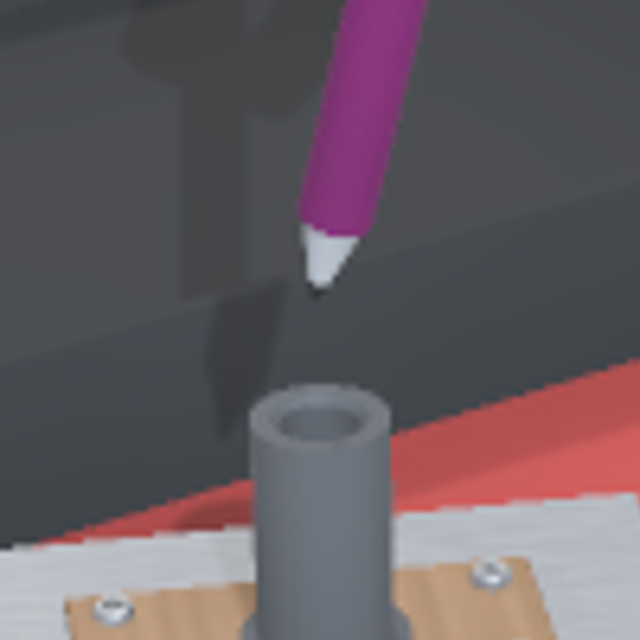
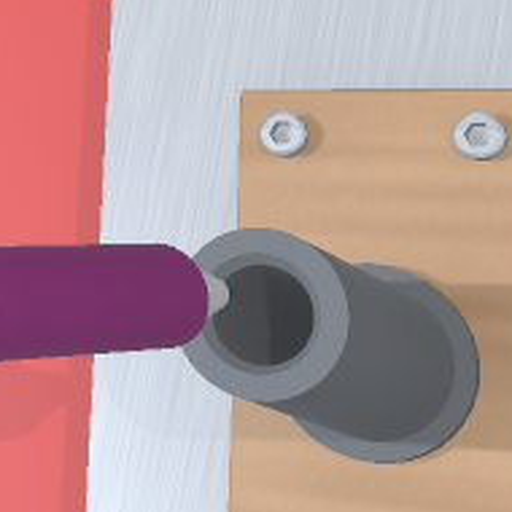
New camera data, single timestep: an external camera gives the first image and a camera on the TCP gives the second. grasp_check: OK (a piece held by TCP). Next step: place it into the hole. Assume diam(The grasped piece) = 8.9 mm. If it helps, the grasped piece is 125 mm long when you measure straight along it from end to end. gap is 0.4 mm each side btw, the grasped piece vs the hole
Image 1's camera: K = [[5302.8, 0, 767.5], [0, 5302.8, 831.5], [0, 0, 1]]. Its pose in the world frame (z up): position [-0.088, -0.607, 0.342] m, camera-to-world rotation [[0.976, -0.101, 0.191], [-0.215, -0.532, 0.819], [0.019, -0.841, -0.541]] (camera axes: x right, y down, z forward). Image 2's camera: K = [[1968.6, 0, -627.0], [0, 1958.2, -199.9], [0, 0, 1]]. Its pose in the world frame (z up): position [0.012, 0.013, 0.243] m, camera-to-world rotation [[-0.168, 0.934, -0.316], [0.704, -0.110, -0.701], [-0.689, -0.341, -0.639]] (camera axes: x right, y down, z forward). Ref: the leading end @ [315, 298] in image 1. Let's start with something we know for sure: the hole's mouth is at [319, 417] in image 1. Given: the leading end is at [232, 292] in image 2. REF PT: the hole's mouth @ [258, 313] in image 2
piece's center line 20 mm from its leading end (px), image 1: [349, 153]

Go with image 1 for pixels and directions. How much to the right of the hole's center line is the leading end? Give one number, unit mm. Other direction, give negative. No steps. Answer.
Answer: -0.1
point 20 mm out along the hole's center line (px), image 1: [315, 263]

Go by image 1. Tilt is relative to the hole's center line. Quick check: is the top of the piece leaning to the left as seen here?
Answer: No.

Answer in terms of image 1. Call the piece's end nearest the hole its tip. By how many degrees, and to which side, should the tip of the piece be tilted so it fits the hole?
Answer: 12.8° to the right
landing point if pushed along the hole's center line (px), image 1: [318, 404]
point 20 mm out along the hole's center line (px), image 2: [168, 274]
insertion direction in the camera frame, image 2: [0.69, 0.34, 0.64]

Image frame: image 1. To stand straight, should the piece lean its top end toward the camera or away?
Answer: away

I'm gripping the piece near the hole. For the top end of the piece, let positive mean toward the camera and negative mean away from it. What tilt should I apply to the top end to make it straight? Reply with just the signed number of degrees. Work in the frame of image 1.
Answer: -6.1

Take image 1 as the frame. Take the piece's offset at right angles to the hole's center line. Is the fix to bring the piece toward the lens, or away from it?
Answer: Toward the lens, 3.2 mm.

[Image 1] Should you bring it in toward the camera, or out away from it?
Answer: In toward the camera
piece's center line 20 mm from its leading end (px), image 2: [103, 298]
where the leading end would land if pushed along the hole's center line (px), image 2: [292, 318]

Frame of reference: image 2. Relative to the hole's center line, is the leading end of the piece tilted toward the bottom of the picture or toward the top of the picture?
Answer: up

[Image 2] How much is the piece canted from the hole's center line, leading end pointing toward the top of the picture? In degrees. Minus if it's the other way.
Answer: 13.8
